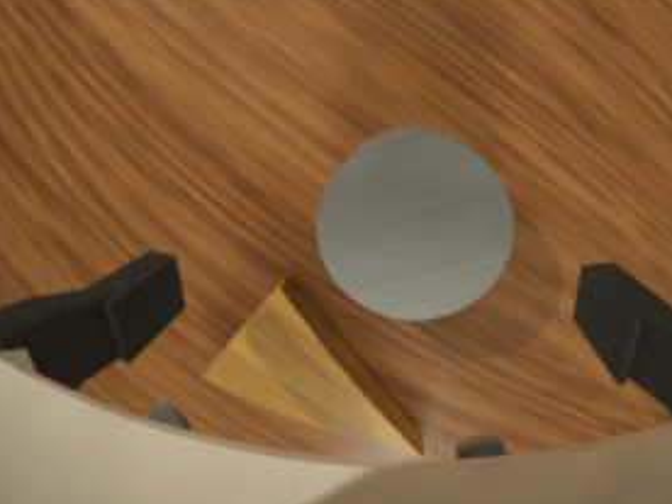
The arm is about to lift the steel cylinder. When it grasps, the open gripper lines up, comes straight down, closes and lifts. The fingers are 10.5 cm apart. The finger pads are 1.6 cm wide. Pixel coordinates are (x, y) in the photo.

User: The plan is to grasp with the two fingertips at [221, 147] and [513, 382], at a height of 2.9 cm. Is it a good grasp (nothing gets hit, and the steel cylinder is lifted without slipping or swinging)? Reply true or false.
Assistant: false
